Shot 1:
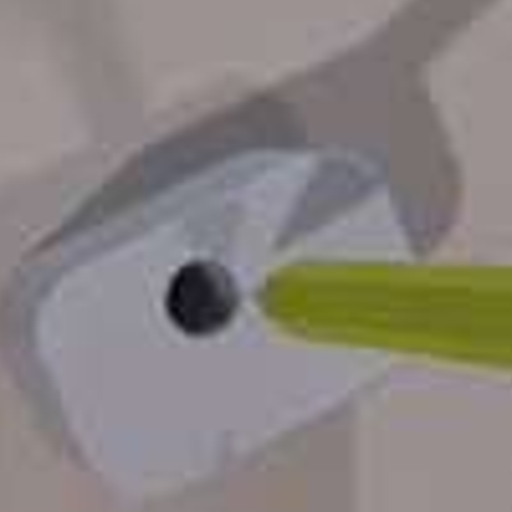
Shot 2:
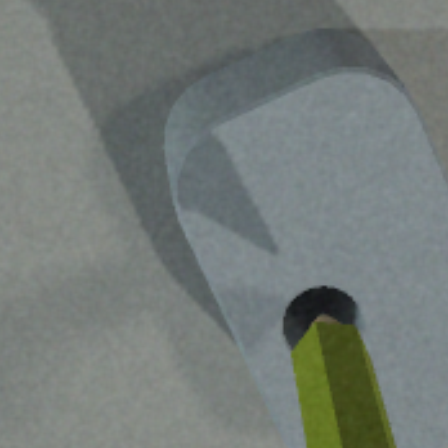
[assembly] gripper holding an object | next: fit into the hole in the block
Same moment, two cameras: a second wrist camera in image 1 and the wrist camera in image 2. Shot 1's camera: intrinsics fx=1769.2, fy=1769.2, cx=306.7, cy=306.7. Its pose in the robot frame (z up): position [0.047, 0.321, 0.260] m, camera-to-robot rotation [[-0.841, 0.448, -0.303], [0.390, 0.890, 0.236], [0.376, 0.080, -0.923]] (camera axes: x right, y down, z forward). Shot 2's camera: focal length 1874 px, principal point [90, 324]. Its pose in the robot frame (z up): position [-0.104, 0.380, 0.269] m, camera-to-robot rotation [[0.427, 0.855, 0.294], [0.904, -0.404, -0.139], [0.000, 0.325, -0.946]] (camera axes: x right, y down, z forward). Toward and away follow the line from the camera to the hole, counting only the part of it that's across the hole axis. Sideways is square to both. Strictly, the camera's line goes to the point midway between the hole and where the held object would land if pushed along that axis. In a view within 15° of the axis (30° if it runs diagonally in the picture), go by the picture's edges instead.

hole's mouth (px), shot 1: [204, 299]
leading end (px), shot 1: [255, 294]
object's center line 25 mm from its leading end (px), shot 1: [326, 300]
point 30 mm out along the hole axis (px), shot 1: [282, 318]
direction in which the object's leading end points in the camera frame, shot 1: [-0.37, -0.04, 0.93]
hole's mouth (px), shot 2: [322, 324]
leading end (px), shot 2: [322, 317]
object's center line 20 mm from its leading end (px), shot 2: [334, 370]
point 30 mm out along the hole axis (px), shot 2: [351, 405]
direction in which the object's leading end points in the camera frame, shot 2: [0.04, -0.33, 0.94]
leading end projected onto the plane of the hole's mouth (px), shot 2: [314, 295]
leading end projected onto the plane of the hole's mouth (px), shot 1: [232, 289]
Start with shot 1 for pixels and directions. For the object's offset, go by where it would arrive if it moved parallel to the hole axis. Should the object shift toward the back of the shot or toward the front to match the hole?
Toward the front
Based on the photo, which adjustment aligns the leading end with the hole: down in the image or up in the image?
down
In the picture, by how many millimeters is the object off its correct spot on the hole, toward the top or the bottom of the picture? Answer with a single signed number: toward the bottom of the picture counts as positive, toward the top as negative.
-2 mm
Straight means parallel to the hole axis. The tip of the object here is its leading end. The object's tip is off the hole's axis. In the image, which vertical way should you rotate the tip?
Up
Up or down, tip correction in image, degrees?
Up 2.4°
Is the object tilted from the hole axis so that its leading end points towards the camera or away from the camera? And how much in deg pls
0.8° away
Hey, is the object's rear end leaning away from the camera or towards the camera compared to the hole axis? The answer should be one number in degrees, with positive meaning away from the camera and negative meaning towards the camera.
-0.8
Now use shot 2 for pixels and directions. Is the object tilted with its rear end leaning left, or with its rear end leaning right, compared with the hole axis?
left
